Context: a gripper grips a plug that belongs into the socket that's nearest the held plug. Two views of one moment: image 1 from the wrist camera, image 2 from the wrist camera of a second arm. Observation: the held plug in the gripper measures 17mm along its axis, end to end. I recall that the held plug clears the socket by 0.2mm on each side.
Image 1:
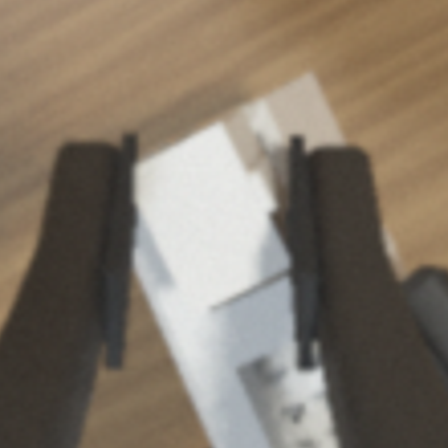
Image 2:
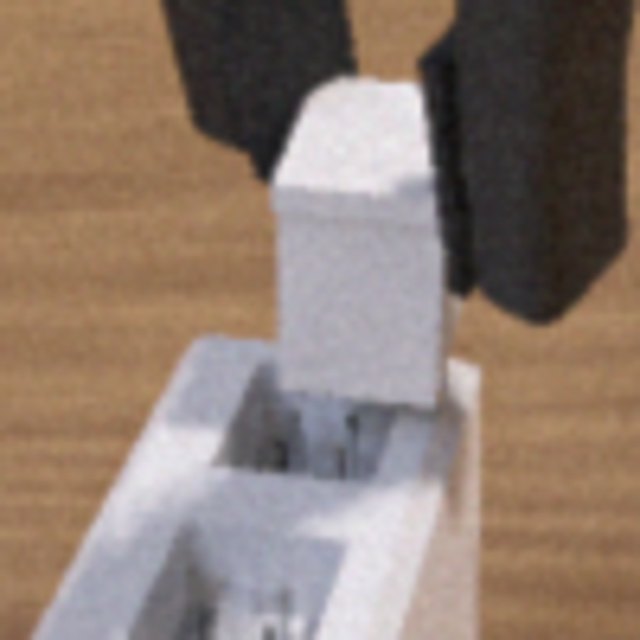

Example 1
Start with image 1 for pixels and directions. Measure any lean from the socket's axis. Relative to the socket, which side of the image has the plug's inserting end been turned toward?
Left
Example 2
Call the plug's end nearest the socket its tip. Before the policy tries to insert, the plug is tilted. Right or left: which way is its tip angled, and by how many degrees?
Left, 3 degrees
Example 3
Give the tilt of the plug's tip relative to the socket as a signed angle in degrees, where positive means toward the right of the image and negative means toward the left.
-3°
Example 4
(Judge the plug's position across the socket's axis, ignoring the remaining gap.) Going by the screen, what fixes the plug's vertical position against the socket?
Bring it lower
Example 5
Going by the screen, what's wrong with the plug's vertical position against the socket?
It's high
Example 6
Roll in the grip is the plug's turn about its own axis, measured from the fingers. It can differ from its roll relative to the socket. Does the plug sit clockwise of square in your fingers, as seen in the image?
No
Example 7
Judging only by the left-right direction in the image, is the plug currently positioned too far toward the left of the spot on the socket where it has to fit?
No
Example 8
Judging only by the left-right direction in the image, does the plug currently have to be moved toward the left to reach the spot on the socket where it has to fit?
Yes
